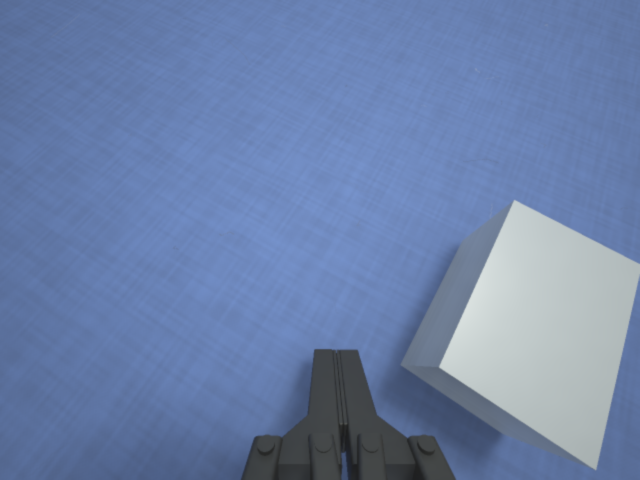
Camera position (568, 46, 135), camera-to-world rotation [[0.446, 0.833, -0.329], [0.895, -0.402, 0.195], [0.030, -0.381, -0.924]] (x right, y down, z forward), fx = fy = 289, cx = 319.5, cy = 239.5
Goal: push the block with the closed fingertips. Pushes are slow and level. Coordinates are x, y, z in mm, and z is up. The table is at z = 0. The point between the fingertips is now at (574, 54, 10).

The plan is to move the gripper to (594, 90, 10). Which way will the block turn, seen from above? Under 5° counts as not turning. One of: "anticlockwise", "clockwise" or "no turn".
anticlockwise

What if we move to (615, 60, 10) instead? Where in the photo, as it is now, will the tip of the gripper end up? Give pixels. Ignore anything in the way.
(401, 465)
